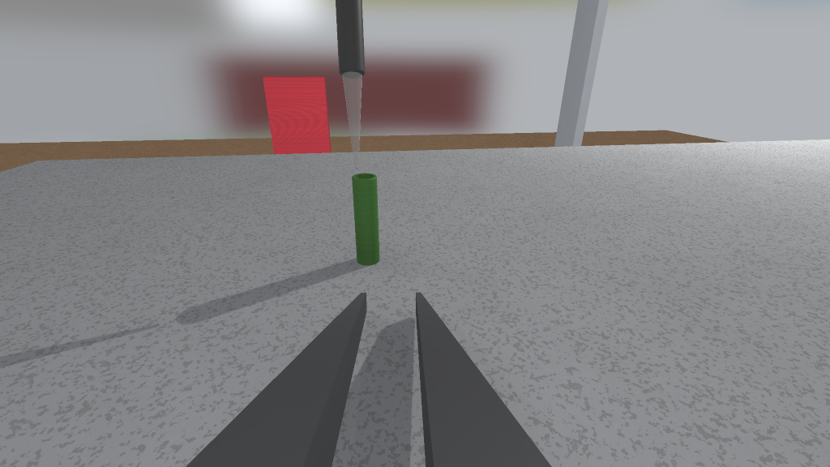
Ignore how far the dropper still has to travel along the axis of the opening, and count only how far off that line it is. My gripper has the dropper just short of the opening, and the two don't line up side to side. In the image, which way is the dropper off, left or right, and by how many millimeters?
Left, 4.0 mm
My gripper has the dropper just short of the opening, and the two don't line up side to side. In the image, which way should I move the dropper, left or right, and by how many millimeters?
Right, 4.0 mm
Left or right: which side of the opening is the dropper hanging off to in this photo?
left
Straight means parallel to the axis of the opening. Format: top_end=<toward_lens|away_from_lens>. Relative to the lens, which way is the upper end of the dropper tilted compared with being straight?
top_end=away_from_lens
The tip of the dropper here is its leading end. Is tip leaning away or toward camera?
toward
